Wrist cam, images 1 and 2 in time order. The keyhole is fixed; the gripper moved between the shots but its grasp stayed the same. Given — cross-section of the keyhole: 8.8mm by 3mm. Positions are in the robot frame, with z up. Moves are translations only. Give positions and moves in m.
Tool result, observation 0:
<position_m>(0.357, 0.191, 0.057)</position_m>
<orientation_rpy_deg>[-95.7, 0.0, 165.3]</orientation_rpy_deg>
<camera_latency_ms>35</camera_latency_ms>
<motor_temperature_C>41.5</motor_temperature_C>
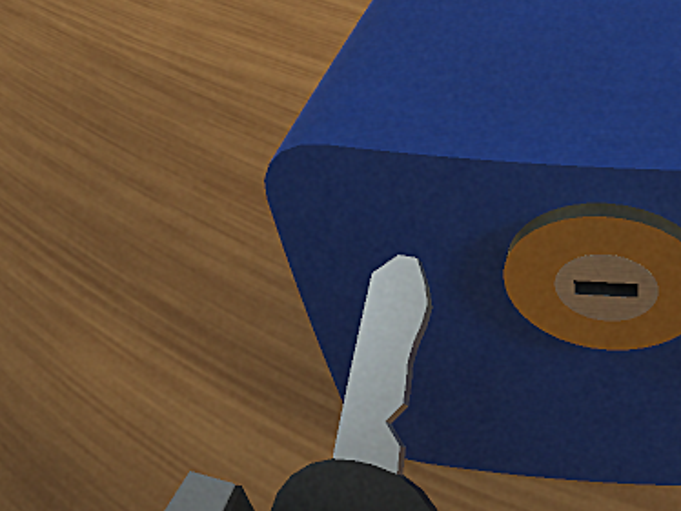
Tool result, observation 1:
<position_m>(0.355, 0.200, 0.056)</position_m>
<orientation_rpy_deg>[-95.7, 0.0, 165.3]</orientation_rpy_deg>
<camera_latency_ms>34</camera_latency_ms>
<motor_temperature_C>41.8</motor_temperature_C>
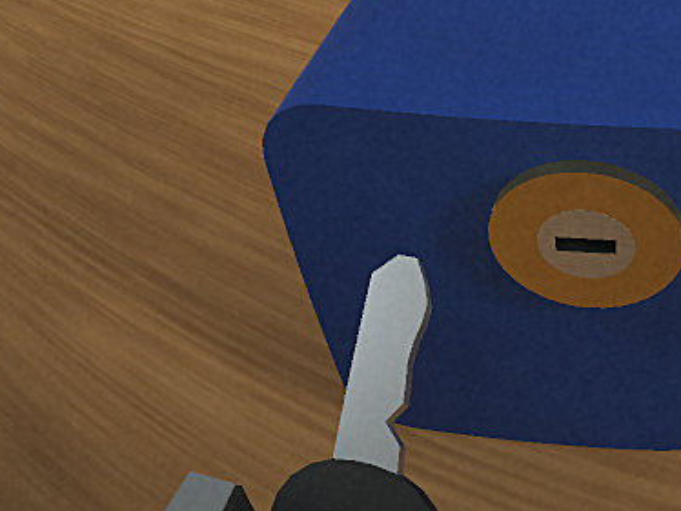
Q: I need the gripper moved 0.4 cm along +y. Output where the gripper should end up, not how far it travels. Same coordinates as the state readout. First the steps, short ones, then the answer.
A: Now at (0.355, 0.200, 0.056)
Move by (0.000, 0.004, 0.000)
x: 0.355 + 0.000 = 0.355
y: 0.200 + 0.004 = 0.204
z: 0.056 + 0.000 = 0.056
Answer: (0.355, 0.204, 0.056)
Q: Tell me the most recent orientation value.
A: [-95.7, 0.0, 165.3]
